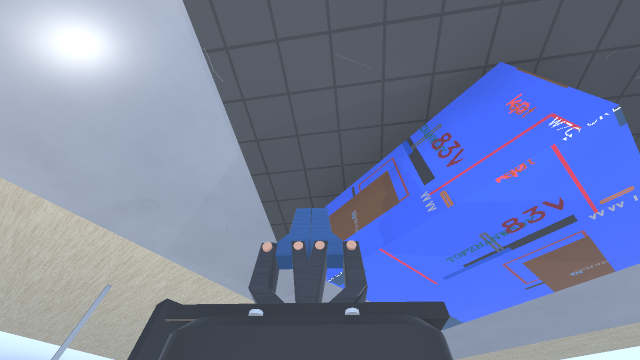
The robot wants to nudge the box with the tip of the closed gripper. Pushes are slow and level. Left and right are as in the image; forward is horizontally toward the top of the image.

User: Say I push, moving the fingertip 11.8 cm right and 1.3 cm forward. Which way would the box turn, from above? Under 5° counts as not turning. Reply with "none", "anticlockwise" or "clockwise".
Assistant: clockwise
